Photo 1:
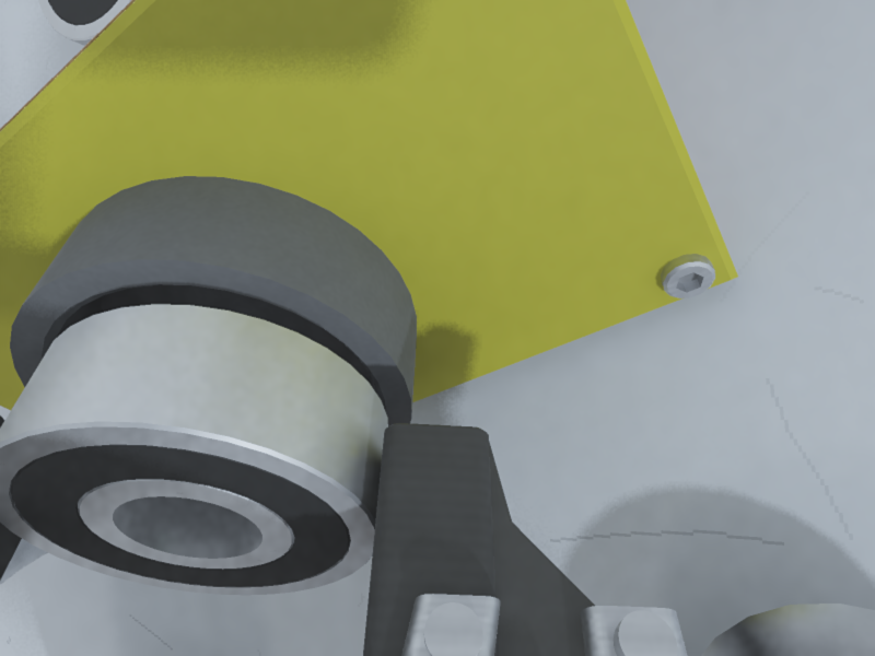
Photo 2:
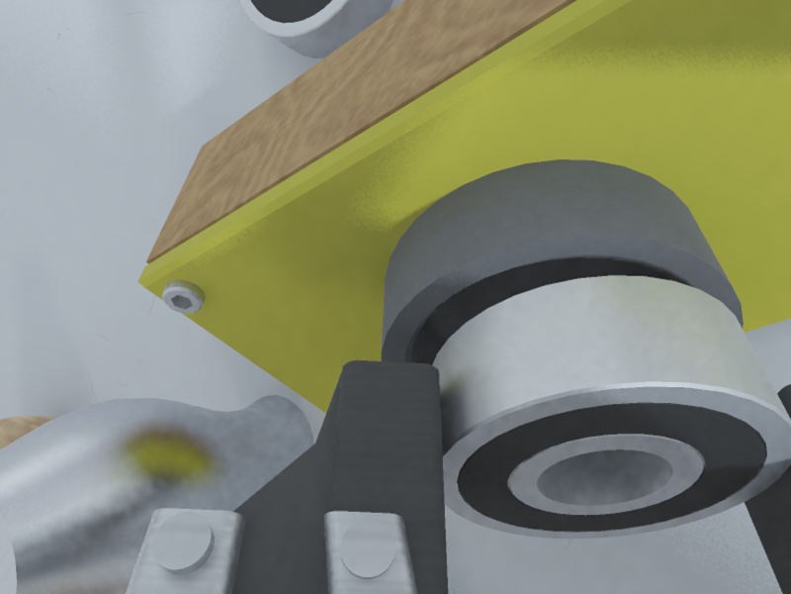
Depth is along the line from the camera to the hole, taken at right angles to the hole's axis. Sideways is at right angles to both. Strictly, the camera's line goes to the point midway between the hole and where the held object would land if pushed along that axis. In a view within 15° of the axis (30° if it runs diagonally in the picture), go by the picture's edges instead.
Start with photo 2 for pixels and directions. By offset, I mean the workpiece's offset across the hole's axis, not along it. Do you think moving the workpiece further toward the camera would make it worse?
Yes
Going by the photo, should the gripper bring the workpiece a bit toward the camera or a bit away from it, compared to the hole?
A bit away from the camera, 1.9 mm.
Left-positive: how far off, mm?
-2.9 mm
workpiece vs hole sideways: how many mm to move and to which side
2.9 mm, left
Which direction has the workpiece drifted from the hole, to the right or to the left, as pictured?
It has drifted to the right.
